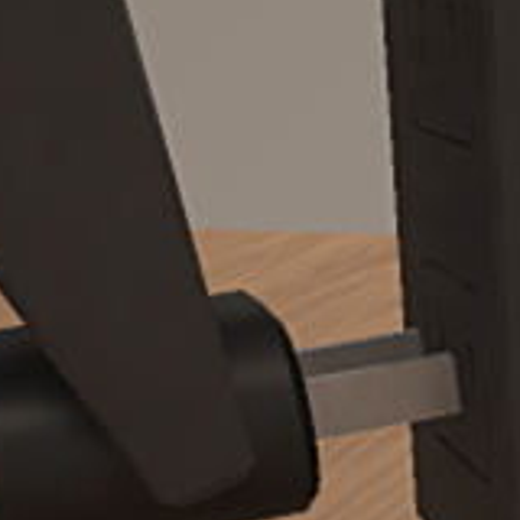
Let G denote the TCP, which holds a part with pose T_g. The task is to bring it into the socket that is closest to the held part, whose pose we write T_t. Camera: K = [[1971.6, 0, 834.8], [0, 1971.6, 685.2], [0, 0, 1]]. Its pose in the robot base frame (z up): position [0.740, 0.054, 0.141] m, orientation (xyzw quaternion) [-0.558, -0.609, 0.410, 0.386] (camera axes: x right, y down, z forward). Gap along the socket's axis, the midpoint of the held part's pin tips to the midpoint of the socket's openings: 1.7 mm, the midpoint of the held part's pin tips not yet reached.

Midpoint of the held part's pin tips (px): (440, 368)
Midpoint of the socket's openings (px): (455, 367)
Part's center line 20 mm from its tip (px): (259, 402)
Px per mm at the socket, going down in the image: 9.1
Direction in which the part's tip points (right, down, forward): [0.89, -0.24, 0.39]
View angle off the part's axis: 76°
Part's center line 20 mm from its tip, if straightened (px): (255, 383)
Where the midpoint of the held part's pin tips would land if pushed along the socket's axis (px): (456, 367)
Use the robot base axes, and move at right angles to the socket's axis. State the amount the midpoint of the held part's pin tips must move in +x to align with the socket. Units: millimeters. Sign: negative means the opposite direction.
0
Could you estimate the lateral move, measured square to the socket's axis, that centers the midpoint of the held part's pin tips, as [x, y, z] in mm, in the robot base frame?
[-0.2, -0.1, 0.0]
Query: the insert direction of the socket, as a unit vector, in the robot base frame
[-0.49, 0.87, 0.00]
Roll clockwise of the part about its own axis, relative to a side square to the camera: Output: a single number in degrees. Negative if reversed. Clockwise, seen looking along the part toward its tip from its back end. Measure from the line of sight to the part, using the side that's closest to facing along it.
15
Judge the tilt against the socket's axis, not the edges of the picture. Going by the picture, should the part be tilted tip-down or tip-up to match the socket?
tip-down
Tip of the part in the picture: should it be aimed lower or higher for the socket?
lower
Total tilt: 6°
